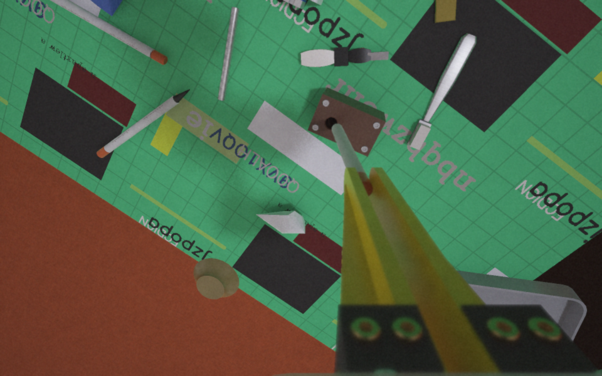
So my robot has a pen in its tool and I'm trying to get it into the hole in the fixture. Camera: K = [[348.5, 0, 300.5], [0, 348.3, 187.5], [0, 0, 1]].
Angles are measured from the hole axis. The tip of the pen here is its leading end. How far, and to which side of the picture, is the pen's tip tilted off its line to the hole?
11° to the left
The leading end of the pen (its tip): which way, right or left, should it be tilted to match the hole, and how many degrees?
Right, 11°
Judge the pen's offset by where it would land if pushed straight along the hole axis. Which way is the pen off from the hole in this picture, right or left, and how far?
Right, 3.1 mm
